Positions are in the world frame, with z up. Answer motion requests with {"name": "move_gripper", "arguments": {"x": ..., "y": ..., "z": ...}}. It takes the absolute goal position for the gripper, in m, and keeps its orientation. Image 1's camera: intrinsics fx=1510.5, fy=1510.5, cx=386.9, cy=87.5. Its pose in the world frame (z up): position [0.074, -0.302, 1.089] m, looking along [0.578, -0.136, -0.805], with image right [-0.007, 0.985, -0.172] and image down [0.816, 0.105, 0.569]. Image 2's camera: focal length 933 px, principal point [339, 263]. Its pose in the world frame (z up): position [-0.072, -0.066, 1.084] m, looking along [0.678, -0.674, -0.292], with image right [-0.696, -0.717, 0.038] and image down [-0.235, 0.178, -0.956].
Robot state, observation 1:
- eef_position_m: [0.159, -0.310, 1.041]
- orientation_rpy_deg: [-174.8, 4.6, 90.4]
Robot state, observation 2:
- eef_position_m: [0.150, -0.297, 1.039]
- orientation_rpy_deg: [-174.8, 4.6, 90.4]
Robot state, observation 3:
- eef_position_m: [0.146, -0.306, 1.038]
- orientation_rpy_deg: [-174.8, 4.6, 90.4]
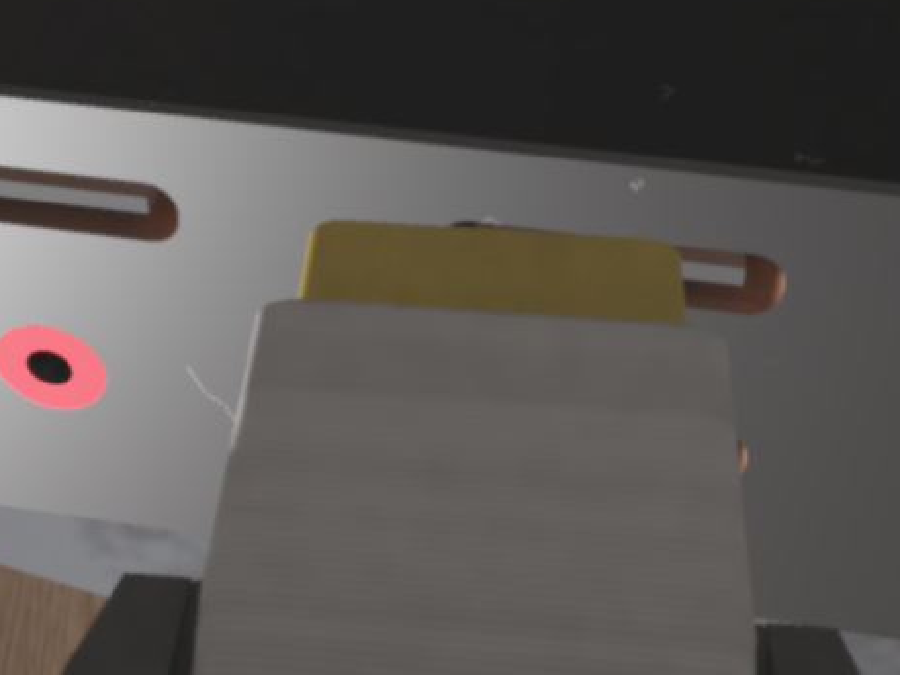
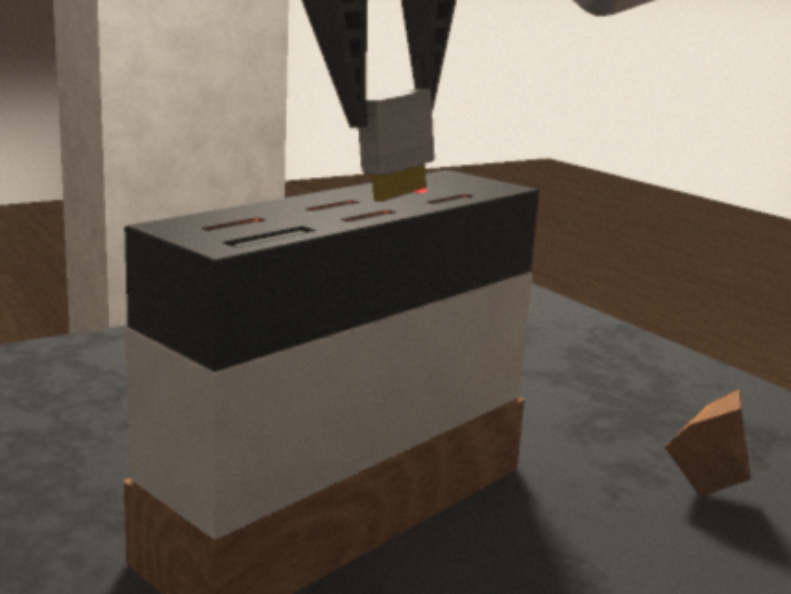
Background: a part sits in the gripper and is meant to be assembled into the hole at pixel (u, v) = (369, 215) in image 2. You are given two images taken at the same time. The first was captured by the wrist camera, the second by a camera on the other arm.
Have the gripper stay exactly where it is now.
{"name": "move_gripper", "arguments": {"x": 0.146, "y": -0.306, "z": 1.038}}
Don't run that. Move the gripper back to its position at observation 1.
{"name": "move_gripper", "arguments": {"x": 0.159, "y": -0.310, "z": 1.041}}
